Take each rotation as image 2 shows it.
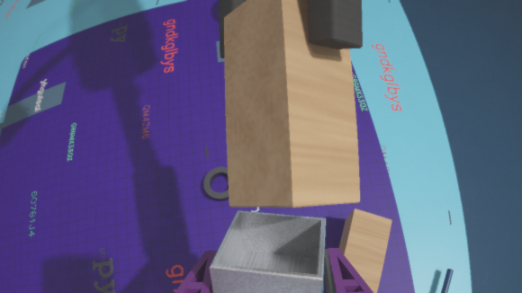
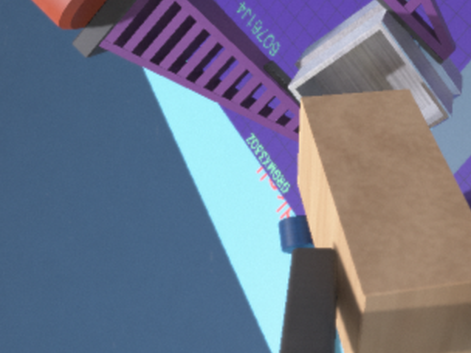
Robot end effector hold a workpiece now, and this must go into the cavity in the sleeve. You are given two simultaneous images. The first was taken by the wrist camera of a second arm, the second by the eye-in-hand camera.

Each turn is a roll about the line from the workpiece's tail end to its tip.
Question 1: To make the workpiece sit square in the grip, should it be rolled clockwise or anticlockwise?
Anticlockwise
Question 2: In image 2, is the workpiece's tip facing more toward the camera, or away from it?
Away
